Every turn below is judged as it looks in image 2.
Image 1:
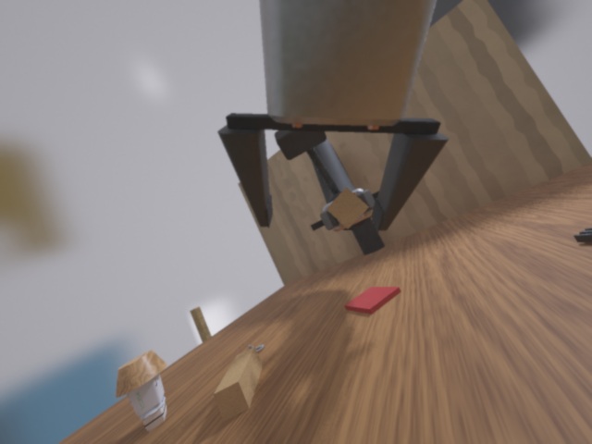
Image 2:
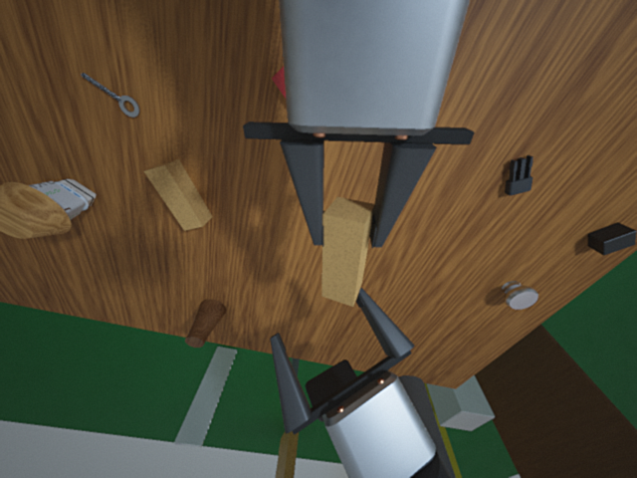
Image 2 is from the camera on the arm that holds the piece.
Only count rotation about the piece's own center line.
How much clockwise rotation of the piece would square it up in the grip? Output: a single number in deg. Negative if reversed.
-20.5
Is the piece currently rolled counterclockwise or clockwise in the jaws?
clockwise
